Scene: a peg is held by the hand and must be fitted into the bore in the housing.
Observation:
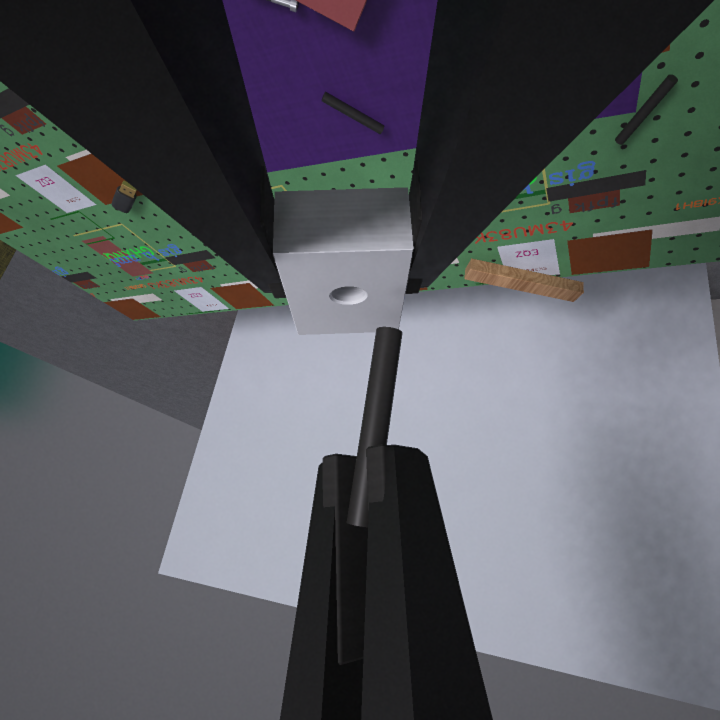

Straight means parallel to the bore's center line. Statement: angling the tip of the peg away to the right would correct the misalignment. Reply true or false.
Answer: false
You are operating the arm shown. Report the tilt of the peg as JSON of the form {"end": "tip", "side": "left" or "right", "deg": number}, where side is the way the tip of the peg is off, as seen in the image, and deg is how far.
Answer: {"end": "tip", "side": "right", "deg": 11}
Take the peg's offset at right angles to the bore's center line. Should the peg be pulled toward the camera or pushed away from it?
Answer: pushed
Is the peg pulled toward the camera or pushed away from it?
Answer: pulled
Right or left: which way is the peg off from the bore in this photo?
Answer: It's off to the right.
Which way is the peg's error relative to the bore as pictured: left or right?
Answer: Right
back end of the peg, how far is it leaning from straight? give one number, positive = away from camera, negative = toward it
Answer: +6°
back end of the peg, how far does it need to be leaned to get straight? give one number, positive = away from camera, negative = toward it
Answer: -6°
